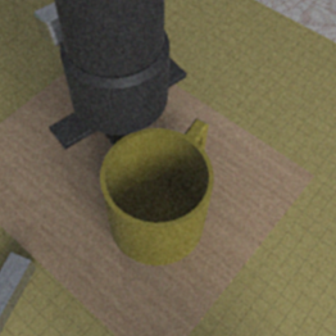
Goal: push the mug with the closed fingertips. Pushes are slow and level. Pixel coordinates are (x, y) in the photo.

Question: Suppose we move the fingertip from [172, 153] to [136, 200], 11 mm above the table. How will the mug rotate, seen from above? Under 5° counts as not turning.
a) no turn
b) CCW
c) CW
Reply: b
